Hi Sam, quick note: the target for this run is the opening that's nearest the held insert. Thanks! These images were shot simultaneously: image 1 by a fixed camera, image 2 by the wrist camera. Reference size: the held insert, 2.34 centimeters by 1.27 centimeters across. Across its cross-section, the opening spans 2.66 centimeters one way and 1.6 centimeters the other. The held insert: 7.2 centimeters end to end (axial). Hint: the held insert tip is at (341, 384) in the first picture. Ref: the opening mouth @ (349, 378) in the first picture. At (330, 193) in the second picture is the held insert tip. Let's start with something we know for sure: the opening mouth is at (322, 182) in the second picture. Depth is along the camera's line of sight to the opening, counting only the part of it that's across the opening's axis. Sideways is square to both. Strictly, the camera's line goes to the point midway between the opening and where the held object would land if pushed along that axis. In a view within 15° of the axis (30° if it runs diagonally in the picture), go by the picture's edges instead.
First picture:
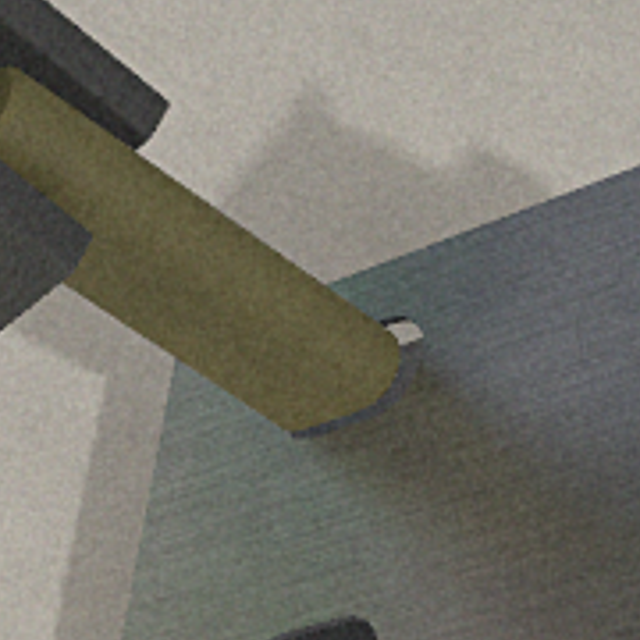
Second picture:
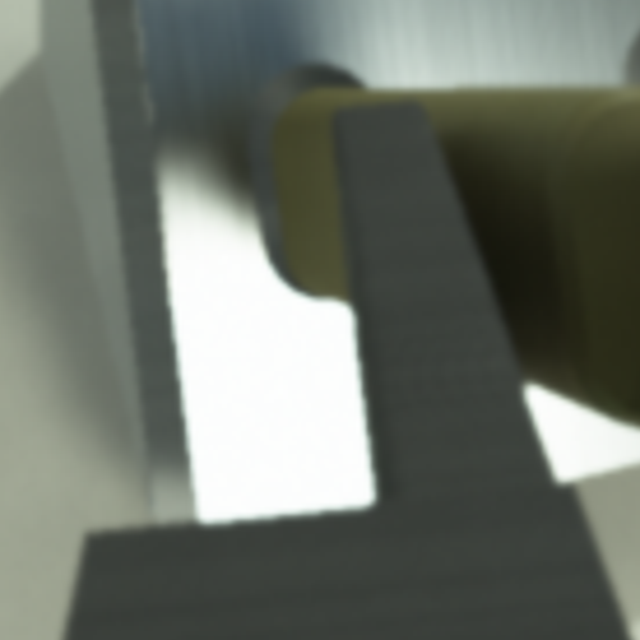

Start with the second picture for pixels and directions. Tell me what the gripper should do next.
It's lined up and straight, so slide it straight in.

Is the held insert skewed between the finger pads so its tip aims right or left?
left
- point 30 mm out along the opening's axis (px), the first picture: (198, 274)
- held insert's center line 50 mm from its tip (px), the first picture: (82, 207)
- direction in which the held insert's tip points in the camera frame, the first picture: [0.68, 0.45, 0.58]
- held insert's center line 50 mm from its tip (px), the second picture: (514, 230)
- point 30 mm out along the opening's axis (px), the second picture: (417, 200)
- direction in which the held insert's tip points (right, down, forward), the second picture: [-0.31, 0.06, 0.95]
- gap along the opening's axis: 0 mm
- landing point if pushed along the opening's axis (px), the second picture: (329, 193)
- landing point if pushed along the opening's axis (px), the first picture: (342, 384)
